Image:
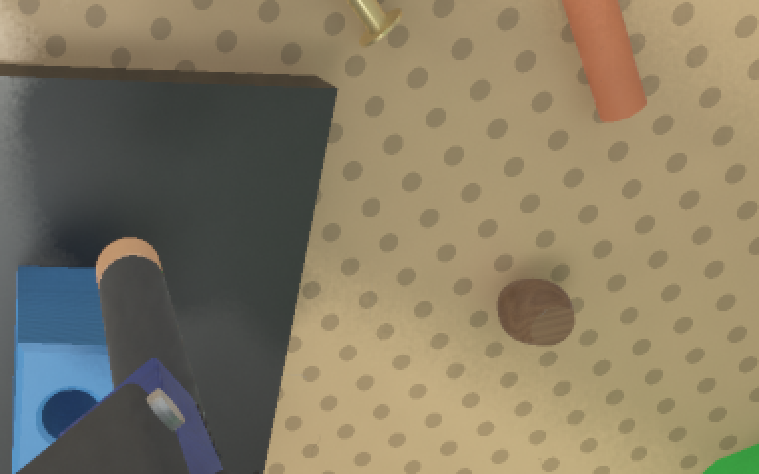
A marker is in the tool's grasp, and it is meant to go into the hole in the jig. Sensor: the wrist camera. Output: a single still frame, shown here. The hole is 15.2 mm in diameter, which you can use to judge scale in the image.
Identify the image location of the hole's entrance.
(71, 419)

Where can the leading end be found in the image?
(127, 267)

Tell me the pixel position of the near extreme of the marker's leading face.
(123, 240)

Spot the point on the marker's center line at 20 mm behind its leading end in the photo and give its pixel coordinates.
(135, 303)

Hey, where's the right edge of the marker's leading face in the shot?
(155, 261)

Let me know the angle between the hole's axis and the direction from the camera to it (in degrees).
27

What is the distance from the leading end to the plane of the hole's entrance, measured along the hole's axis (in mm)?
3.3

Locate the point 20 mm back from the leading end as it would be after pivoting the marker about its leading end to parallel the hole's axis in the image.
(136, 297)

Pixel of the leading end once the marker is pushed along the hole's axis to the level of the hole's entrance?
(126, 262)

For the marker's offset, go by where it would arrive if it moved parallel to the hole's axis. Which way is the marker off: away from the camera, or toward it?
toward

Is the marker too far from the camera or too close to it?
Too close to the camera, by 37.7 mm.

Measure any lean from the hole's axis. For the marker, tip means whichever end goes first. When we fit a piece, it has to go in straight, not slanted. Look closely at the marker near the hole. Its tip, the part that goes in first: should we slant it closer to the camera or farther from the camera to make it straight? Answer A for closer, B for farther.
B

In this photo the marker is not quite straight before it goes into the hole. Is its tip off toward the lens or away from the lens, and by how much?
Toward the lens, 3°
